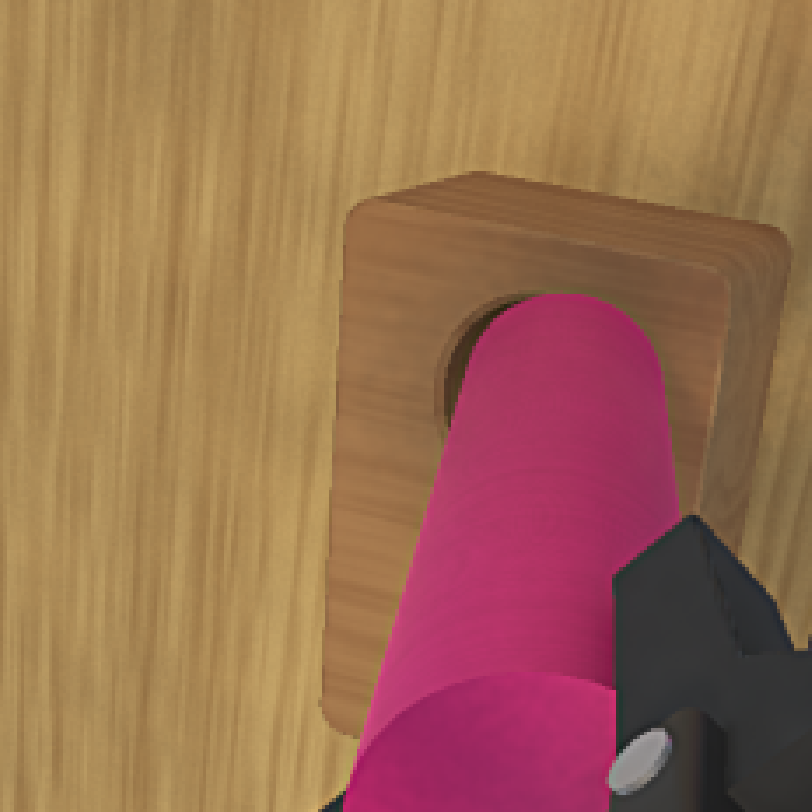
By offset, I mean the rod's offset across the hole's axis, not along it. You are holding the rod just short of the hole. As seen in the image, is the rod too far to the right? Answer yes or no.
Yes

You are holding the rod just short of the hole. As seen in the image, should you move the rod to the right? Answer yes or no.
No

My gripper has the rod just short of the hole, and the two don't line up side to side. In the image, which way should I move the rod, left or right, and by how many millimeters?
Left, 6.5 mm

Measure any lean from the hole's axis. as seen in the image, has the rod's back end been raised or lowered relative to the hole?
it's been lowered.

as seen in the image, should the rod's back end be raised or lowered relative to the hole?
it should be raised.

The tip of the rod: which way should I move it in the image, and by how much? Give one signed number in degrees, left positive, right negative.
-18.1°

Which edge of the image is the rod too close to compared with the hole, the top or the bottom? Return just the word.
top

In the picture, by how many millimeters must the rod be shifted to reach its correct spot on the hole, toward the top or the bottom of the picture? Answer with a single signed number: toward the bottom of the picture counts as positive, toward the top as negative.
+5.3 mm

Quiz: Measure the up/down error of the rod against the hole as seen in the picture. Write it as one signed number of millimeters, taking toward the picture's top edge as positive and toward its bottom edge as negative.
+5.3 mm
